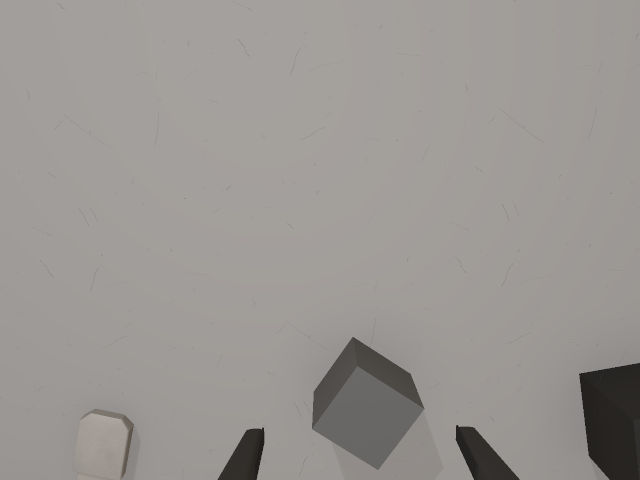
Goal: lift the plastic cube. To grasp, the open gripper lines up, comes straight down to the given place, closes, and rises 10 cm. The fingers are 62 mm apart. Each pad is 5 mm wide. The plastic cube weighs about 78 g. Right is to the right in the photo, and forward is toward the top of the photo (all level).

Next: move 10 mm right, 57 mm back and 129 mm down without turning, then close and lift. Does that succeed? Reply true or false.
true

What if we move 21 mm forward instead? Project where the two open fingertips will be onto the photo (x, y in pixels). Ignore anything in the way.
(263, 374) and (458, 371)

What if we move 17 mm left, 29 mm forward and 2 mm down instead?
(210, 347) and (404, 345)

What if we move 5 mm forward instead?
(264, 419) and (456, 417)
